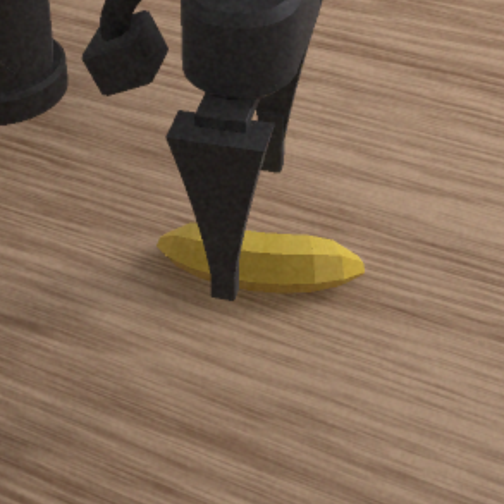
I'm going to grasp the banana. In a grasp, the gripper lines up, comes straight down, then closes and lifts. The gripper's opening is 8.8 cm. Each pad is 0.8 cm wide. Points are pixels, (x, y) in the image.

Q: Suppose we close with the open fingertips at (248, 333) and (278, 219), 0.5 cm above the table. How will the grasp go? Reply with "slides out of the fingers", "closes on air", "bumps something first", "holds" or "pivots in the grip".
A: holds
